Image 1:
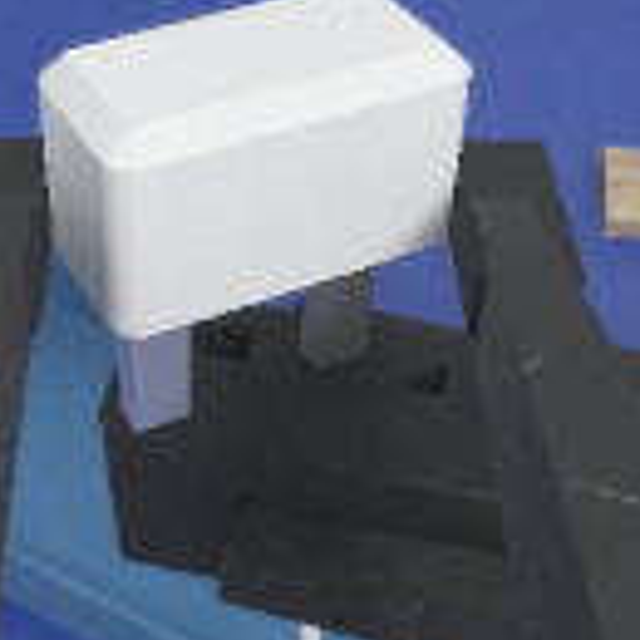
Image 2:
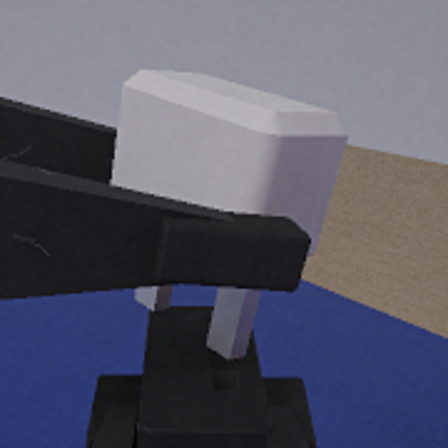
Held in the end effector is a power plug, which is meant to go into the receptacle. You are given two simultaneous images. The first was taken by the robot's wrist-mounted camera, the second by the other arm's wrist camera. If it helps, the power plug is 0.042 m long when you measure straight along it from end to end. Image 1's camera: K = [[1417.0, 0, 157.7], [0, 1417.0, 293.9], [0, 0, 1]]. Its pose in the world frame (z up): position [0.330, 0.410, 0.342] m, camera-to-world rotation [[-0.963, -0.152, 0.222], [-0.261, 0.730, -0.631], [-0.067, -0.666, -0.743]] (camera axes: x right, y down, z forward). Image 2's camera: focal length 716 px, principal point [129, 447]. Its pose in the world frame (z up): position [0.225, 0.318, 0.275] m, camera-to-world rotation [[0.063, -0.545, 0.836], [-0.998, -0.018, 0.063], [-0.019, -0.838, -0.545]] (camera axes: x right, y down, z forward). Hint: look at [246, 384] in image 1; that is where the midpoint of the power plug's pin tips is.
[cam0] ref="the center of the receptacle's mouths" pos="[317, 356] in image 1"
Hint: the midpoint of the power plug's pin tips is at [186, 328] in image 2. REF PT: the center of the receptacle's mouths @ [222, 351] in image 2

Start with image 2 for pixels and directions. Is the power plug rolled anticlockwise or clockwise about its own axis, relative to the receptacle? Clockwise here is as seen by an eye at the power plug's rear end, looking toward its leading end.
anticlockwise

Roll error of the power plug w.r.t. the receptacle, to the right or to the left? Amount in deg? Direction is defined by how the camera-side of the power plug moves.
40° right

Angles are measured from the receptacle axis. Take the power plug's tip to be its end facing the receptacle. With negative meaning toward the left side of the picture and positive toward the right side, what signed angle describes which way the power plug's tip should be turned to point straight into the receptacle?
+9°

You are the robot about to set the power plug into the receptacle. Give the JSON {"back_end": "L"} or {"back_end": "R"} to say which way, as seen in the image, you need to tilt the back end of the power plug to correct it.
{"back_end": "L"}

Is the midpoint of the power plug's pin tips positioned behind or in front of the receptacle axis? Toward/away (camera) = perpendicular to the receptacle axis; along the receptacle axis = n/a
behind

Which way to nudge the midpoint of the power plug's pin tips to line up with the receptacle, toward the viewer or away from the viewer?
toward

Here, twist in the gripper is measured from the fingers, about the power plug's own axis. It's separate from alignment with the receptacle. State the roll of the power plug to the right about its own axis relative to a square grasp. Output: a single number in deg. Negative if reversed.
27
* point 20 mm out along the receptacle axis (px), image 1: [322, 233]
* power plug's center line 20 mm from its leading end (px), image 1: [249, 238]
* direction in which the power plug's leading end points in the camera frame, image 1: [0.02, 0.77, 0.63]
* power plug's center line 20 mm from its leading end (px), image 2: [206, 225]
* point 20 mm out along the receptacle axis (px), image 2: [228, 245]
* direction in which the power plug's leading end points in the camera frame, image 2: [-0.14, 0.82, 0.55]
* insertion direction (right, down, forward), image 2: [0.02, 0.83, 0.55]
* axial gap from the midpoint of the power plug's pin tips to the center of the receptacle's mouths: 2 mm
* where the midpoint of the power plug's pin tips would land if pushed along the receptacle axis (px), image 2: [186, 336]
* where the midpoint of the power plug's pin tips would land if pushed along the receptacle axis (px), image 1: [246, 393]

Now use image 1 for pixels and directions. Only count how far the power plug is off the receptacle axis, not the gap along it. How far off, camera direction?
5 mm too close to the camera.

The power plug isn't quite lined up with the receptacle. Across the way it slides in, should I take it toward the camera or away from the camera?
away

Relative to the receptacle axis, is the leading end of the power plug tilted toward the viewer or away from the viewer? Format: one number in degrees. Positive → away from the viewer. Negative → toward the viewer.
-9

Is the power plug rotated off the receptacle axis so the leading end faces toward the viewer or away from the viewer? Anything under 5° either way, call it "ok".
toward
